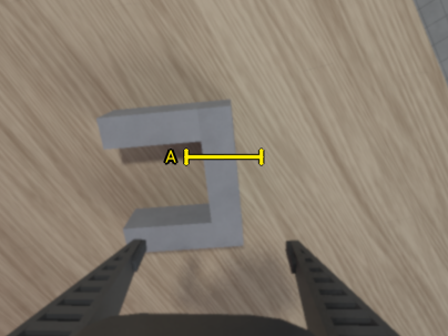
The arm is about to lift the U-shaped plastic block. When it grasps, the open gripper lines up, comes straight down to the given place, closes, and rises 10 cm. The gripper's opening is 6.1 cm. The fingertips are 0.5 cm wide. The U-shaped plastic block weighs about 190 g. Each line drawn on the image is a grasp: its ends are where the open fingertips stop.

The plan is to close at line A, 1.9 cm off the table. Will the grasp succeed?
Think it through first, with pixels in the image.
Open fingertips: (186, 156) and (261, 156)
Way in: clear.
The fingers overlap it by 1.4 cm from their tips.
Width at the pads: 2.4 cm
Once gripped, the pads press on it head-on.
Weight: about 190 g
Center of mass: (190, 176), 3.2 cm horizontally from the middle of where it's gripped
The pads can hold that.
Answer: Yes.
